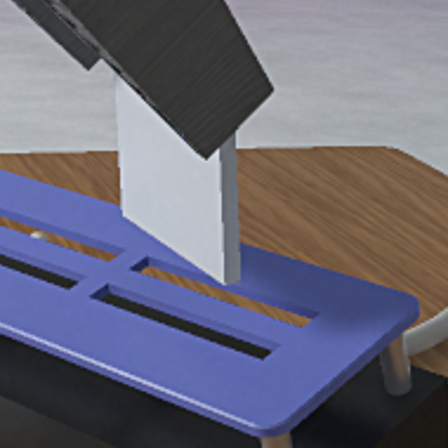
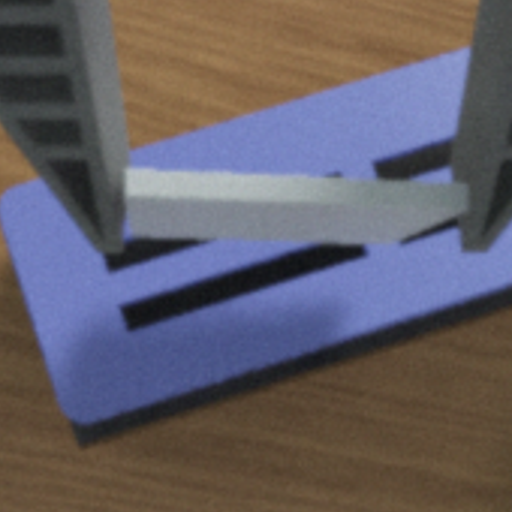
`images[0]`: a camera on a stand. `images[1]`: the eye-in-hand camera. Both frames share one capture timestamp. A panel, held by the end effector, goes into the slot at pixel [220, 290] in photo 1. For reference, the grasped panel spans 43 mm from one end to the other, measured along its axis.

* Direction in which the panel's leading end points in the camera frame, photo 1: [0.03, 0.97, 0.24]
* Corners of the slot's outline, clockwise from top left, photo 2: (117, 304), (360, 227), (370, 255), (127, 333)
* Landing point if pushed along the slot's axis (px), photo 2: (260, 250)
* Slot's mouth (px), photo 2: (245, 280)
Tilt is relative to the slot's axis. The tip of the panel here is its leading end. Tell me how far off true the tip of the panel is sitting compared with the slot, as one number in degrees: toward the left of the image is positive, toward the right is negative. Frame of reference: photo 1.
9°
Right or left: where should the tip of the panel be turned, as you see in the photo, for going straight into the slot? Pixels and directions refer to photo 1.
right
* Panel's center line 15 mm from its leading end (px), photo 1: (174, 169)
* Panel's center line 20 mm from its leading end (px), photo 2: (277, 214)
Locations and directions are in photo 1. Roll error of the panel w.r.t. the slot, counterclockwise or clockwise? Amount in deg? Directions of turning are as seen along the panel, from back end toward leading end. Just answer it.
Clockwise, 19 degrees
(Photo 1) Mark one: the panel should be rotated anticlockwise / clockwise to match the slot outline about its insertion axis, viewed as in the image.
anticlockwise
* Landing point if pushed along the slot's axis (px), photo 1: (188, 295)
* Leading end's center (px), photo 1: (178, 247)
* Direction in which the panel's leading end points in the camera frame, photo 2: [-0.12, -0.13, 0.98]
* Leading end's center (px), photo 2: (262, 230)
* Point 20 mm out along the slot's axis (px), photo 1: (200, 196)
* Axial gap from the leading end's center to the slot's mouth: 11 mm
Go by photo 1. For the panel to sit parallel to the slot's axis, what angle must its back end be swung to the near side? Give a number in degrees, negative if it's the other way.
+8
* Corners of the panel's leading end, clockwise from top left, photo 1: (122, 215), (137, 212), (241, 282), (224, 286)
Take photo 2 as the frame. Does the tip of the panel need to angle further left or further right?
Further right
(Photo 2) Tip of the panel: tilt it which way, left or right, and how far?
5° to the right
